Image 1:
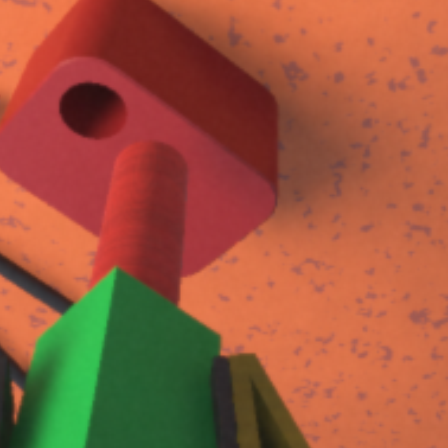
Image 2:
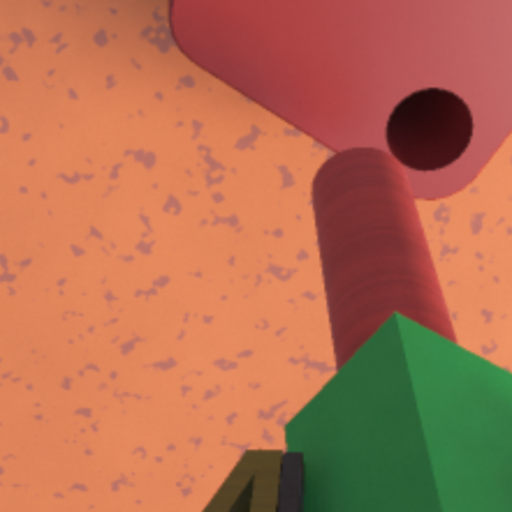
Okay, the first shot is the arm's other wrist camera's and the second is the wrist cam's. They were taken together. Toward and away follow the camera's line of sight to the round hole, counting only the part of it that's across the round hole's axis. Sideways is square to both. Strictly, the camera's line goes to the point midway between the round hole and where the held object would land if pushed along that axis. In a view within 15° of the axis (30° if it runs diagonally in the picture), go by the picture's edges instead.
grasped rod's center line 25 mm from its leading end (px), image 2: (377, 268)
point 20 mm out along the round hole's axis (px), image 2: (455, 171)
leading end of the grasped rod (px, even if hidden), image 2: (358, 183)
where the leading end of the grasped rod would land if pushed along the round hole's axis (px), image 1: (162, 115)

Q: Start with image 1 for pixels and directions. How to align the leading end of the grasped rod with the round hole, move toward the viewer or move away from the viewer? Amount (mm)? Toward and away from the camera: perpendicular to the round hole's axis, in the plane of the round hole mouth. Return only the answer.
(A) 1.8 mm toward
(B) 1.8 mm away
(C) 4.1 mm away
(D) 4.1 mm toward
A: C
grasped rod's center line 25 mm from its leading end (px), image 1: (142, 233)
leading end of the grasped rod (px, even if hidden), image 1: (151, 167)
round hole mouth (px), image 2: (429, 130)

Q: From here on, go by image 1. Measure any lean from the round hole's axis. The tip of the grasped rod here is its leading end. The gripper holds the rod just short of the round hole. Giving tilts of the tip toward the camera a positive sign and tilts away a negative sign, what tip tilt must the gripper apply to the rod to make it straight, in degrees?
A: +7.3°

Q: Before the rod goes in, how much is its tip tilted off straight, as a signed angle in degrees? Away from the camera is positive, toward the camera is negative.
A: +7.3°
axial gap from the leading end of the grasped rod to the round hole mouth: 20.6 mm
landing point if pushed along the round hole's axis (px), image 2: (341, 139)

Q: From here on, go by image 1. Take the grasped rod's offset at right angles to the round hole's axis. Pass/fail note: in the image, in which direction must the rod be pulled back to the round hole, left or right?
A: Left

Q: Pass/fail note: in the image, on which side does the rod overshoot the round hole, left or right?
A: Right
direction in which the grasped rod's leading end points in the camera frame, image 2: [-0.12, -0.38, 0.92]
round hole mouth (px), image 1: (93, 111)
